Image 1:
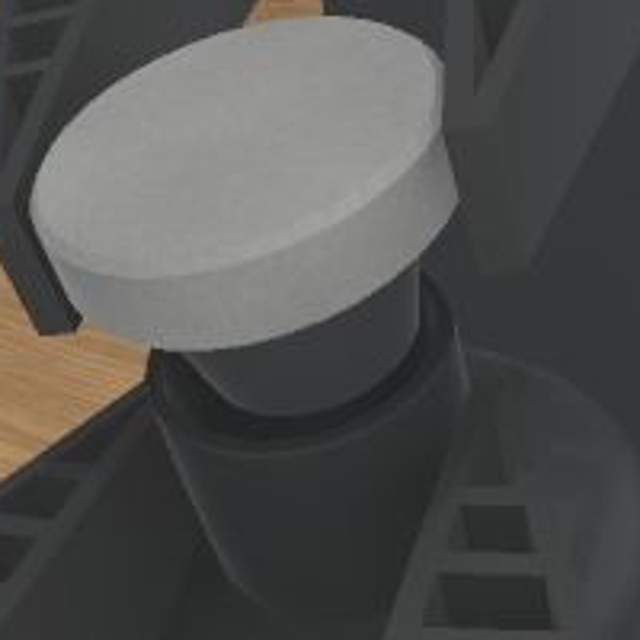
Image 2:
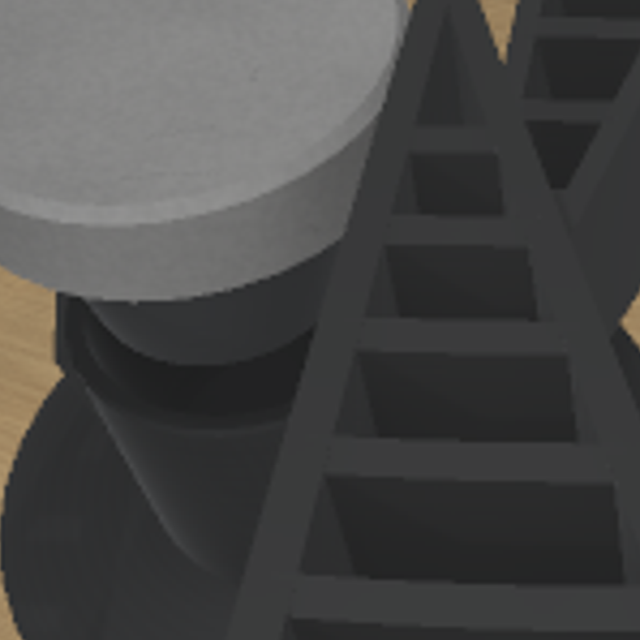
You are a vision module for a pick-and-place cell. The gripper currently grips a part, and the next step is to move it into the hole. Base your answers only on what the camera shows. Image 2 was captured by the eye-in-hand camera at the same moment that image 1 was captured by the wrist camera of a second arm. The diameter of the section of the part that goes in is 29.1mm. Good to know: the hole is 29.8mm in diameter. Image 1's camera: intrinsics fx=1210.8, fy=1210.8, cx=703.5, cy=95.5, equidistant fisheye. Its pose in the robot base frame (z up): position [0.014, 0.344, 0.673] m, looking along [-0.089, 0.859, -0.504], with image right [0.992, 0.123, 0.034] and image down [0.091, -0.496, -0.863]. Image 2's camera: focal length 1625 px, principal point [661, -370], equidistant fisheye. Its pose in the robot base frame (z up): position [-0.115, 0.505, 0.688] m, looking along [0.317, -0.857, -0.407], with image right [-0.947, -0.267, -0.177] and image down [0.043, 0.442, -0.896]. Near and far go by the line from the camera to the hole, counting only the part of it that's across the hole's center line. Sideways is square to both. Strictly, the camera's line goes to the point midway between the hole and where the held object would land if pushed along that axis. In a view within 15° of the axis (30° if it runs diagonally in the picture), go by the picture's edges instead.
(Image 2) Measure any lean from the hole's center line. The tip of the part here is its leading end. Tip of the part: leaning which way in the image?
Left
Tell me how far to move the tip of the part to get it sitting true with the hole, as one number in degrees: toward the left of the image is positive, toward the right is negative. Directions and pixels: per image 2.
-5°
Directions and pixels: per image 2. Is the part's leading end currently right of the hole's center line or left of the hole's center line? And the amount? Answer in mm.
1.5 mm left
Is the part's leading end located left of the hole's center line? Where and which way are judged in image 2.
yes
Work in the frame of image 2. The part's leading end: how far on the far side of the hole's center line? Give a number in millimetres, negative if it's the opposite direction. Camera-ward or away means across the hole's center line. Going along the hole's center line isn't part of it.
1.6
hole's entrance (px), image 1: [296, 339]
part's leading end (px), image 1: [311, 334]
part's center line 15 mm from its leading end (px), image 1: [266, 218]
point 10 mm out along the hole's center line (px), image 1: [272, 262]
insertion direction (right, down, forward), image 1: [0.04, 0.87, 0.49]
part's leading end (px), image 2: [218, 269]
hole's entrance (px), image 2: [242, 283]
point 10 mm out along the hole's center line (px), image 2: [210, 205]
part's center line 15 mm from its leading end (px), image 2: [183, 143]
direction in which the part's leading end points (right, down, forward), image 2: [0.04, 0.92, 0.40]
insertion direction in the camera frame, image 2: [0.11, 0.89, 0.44]
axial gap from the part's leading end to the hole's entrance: 1.1 mm
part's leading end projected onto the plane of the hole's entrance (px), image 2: [222, 277]
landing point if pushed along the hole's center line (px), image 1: [314, 342]
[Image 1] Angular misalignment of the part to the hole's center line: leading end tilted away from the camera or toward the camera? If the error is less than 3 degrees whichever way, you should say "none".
none
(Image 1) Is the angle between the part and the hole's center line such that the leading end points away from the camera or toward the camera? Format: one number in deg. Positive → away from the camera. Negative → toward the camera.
1
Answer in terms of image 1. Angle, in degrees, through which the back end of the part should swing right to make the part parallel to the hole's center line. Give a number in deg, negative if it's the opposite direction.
5
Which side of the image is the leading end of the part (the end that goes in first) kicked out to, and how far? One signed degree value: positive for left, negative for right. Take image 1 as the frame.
-5°
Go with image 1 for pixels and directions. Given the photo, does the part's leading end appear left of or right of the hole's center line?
right
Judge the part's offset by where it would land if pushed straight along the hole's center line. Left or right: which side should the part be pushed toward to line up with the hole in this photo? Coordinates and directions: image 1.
left
